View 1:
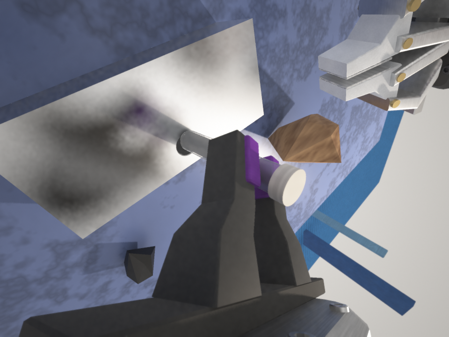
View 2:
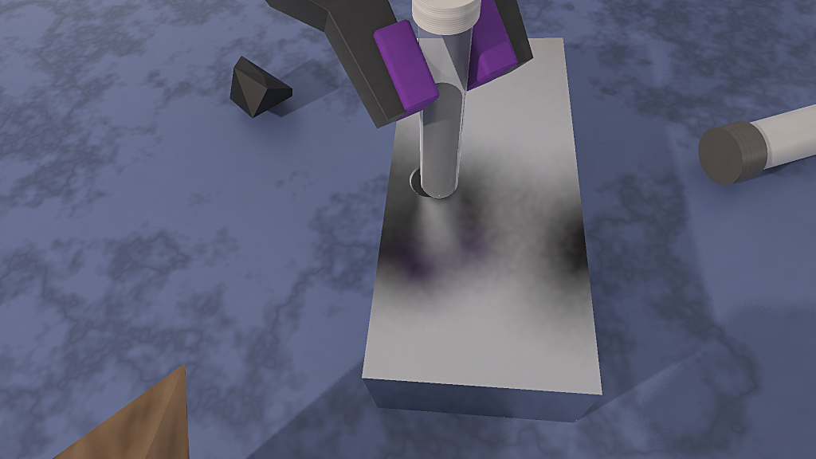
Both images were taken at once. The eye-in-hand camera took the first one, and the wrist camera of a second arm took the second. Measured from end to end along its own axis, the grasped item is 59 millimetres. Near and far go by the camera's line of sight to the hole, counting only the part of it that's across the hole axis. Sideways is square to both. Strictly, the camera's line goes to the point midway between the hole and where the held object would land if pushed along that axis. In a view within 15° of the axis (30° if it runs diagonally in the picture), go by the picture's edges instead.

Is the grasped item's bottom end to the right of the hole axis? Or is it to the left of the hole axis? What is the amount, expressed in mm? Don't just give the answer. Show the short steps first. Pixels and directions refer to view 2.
Tip at (439, 183), hole at (430, 179)
Gap along the axis ≈ 0.4 mm
Pushed straight in, it lands at (439, 184)
Its miss has a component of 8.1 px to the right
Scale that way ≈ 3.71 px/mm
Offset = 8.1 / 3.71 = 2.2 mm
So: right, 2.2 mm
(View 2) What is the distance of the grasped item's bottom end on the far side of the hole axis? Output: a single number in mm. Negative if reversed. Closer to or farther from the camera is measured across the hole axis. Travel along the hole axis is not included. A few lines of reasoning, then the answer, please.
View 2: tip at (439, 183), hole at (430, 179)
View 1: tip at (188, 139), hole at (186, 145)
Let g be the gap along the axis, d the offset away from view 2's camera, and s the offset to the right in view 2
s ≈ 2.2 mm
In view 2 it looks -1.2 mm out along the axis: 0.61 g + 0.79 d - 0.01 s = -1.2
In view 1 it looks -0.7 mm out along the axis: 0.59 g - 0.33 d - 0.73 s = -0.7
Solving: g = 0.5 mm, d = -1.9 mm
So: -1.9
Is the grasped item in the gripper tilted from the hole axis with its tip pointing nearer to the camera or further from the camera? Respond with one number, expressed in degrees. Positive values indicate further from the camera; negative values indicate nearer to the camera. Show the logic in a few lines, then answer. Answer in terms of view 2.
If it were straight, the grasped item would be seen about 37° from end-on
It's seen about 34° from end-on
Its rear end leans 37 - 34 = 3° nearer to the camera, so its tip points further from the camera
So: 3
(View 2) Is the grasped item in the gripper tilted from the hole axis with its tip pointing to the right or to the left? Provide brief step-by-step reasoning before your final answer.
Tip at (439, 183)
50 mm back along its center line: (445, 28)
If it were straight, that would be at (433, 20)
The difference has a component of 10.8 px to the right
At about 5.48 px/mm, that's 10.8 / 5.48 = 2.0 mm
Its rear end leans asin(2.0 / 50) = 2° that way, so its tip points to the left
So: left
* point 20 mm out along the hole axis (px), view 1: (210, 160)
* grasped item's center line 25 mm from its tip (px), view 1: (221, 154)
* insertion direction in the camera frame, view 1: [-0.63, -0.40, 0.67]
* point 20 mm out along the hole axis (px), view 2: (428, 128)
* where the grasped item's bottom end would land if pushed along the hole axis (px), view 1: (187, 139)
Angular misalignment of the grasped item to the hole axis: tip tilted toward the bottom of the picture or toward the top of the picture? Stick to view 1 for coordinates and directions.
down
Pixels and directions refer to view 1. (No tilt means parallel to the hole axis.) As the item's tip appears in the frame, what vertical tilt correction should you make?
Tip tilted up
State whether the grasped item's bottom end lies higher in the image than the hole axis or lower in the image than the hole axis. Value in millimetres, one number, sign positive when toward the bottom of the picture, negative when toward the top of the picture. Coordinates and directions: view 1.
-2.6
